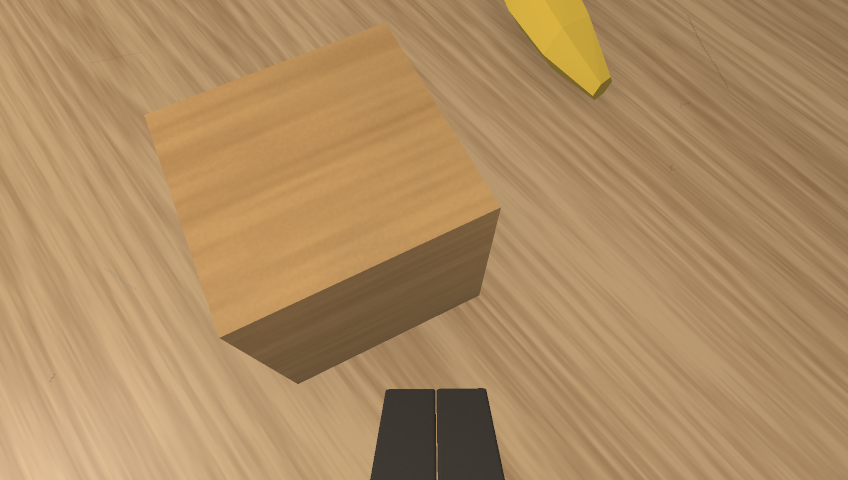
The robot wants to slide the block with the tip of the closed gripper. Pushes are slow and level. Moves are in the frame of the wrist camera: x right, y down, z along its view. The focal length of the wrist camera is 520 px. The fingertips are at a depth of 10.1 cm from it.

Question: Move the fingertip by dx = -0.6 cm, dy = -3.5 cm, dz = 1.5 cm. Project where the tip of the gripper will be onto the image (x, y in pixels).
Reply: (406, 227)

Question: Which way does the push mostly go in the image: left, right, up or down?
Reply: up

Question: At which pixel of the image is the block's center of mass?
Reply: (337, 219)

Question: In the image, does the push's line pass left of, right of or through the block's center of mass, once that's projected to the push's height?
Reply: Right of it

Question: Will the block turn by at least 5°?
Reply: Yes
